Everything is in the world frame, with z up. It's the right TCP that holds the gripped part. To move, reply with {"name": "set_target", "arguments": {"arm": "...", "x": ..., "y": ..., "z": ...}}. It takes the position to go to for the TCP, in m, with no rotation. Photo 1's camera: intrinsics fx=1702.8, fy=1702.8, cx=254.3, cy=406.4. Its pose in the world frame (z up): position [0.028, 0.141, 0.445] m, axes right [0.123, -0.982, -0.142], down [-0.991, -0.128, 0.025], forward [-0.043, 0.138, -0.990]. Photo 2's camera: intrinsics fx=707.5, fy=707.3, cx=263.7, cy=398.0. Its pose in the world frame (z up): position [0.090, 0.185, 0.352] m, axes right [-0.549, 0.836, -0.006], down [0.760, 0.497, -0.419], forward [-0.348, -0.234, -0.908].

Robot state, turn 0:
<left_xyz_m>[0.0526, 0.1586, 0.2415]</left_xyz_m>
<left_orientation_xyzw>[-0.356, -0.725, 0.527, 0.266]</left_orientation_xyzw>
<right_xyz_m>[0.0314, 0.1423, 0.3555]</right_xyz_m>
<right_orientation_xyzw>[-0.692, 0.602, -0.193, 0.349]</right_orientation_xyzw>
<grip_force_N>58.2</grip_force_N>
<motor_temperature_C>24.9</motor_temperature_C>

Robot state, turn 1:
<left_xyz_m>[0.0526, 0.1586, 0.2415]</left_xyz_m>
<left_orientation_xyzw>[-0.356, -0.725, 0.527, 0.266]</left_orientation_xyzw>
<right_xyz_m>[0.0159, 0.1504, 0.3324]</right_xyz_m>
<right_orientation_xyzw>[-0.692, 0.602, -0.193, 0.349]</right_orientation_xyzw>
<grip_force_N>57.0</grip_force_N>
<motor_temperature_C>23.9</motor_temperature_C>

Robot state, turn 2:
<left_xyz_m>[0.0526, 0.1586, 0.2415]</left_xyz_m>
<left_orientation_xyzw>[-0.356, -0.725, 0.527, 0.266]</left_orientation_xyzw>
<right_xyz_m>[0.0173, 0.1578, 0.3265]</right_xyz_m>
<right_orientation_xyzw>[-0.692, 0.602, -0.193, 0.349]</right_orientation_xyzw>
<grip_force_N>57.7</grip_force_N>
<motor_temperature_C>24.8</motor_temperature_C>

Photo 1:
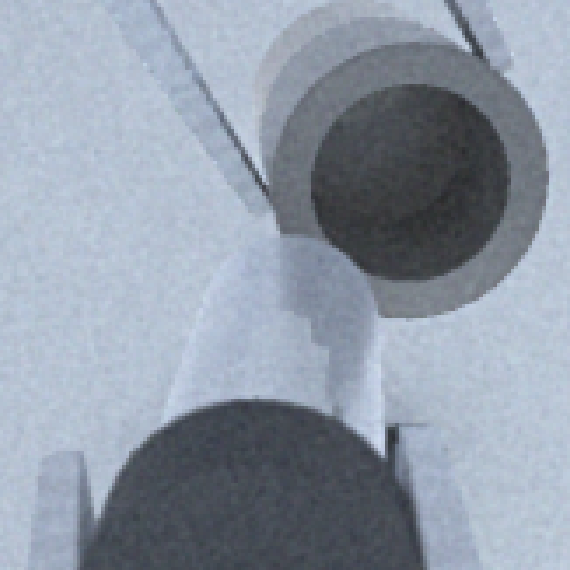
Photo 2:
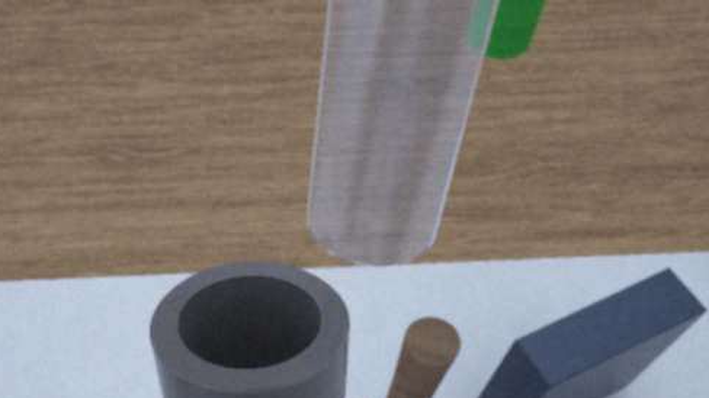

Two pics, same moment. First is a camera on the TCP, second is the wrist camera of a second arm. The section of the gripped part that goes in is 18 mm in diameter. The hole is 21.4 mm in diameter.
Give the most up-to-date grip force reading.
57.7 N
